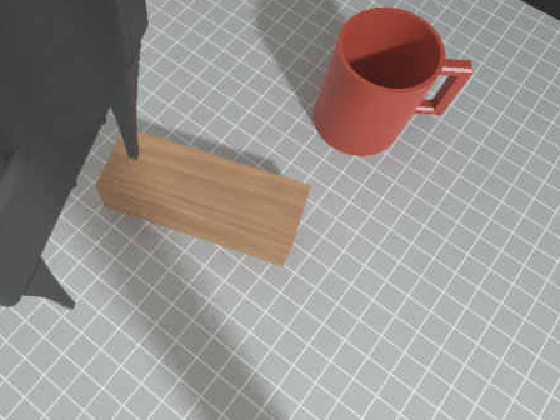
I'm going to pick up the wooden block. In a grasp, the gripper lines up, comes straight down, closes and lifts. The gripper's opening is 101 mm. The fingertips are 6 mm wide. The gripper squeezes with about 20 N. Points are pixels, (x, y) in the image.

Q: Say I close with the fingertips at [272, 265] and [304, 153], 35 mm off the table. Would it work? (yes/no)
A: yes
